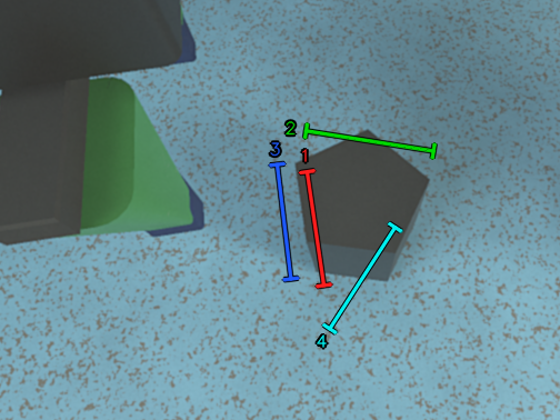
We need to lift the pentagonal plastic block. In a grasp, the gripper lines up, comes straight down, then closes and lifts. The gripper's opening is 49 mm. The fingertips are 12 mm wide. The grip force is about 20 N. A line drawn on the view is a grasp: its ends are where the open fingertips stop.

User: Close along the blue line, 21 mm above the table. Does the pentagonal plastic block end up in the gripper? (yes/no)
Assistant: no
